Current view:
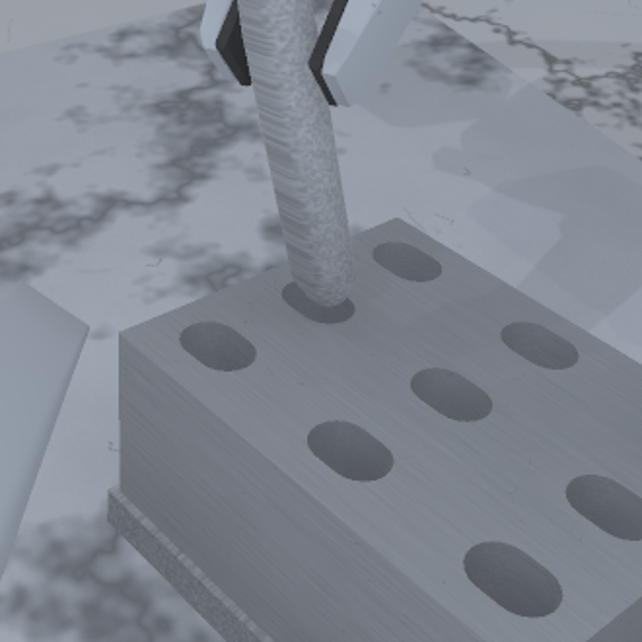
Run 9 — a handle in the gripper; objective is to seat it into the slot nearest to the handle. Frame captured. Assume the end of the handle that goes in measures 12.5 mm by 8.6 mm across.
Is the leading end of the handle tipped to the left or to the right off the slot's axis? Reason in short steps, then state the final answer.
Leading end at x=327, y=295
30 mm back along its center line: x=297, y=131
If it were straight, that would be at x=351, y=131
The difference has a component of 53.2 px to the left
At about 6.56 px/mm, that's 53.2 / 6.56 = 8.1 mm
Its back end leans asin(8.1 / 30) = 16° that way, so its leading end points to the right
Answer: Right
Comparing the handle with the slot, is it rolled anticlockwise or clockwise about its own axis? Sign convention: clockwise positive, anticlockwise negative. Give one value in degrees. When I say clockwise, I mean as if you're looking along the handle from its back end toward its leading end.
6
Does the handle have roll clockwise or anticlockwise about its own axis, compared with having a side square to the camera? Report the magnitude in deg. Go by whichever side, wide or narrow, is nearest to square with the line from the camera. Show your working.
Across its leading end, its midline runs from x=315, y=302 to x=339, y=288
Square to the camera, that would run from x=312, y=298 to x=342, y=292
So it's rolled about 32° anticlockwise
Answer: Anticlockwise, 32°
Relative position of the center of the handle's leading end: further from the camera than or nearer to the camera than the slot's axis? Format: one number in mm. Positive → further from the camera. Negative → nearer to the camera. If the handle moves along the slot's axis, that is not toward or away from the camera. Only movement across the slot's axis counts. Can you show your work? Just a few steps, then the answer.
Leading end at x=327, y=295, slot at x=318, y=301
Gap along the axis ≈ 1.9 mm
Pushed straight in, it lands at x=325, y=304
Its miss has a component of 2.3 px nearer to the camera
Scale that way ≈ 3.29 px/mm
Offset = 2.3 / 3.29 = 0.7 mm
Answer: -0.7
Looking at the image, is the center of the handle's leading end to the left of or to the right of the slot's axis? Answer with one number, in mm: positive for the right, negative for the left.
1.4
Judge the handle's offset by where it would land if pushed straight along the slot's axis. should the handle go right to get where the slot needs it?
no
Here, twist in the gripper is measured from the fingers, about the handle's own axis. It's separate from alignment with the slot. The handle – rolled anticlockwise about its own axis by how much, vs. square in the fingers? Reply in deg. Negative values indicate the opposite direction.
-25
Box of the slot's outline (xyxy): [281, 279, 354, 323]
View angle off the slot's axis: 56°
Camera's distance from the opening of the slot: 19.0 cm
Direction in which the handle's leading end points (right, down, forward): [0.20, 0.74, 0.64]
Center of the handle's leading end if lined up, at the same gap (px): x=319, y=291
